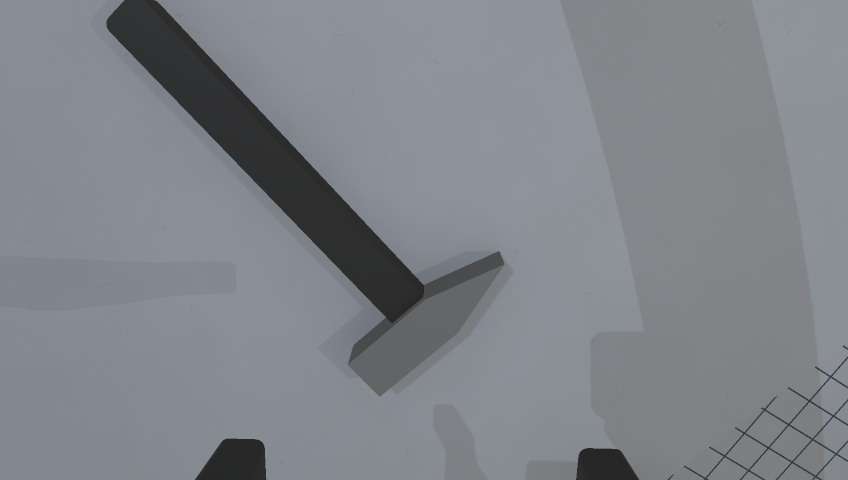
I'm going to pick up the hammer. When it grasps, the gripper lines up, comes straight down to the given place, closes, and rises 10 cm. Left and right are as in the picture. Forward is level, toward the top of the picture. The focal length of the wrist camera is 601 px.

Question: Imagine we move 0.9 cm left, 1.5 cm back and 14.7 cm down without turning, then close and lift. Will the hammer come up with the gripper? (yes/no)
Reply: yes

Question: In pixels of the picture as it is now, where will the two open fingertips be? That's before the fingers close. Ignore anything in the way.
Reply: (333, 299) and (481, 303)

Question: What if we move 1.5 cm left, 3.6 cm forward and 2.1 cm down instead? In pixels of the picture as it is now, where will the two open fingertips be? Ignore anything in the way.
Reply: (215, 279) and (501, 286)

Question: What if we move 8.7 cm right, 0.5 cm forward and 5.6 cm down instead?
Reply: (593, 341) and (818, 347)

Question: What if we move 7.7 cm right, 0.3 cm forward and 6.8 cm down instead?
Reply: (552, 333) and (763, 338)

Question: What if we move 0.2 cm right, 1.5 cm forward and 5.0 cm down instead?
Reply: (313, 318) and (546, 324)

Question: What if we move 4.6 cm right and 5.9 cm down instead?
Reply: (460, 352) and (679, 357)
